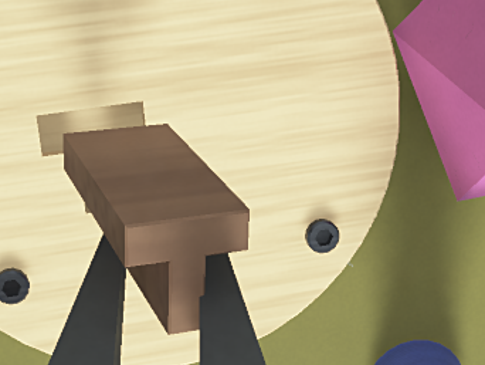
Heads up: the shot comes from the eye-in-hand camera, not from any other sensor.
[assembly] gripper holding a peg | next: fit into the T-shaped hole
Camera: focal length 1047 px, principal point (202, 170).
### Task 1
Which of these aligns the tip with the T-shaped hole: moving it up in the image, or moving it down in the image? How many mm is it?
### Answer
Up, 0.4 mm
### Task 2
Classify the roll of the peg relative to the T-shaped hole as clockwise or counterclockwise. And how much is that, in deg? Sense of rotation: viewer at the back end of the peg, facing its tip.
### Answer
Clockwise, 5°
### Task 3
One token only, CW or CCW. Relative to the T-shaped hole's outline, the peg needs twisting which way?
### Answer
CCW
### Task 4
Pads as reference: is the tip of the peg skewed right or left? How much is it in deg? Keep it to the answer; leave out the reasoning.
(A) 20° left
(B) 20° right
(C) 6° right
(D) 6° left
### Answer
A
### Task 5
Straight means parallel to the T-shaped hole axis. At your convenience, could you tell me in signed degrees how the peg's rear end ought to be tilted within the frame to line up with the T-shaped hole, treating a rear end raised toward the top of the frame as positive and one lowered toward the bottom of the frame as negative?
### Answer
+9°
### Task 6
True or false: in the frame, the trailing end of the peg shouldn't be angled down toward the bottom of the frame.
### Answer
True
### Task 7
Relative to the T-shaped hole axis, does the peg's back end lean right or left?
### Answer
Right
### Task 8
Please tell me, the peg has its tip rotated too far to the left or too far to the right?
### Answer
Too far to the left.
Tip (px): (115, 177)
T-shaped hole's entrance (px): (96, 160)
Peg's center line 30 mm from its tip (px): (175, 259)
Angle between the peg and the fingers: 27°
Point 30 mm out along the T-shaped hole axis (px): (115, 204)
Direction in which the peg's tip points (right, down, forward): [-0.34, -0.36, 0.87]
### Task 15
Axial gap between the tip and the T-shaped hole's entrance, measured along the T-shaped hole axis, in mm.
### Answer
Hard to tell from nearly end-on: roughly 8 to 26 mm. A look from the side would settle it.
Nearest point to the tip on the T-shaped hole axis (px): (103, 175)
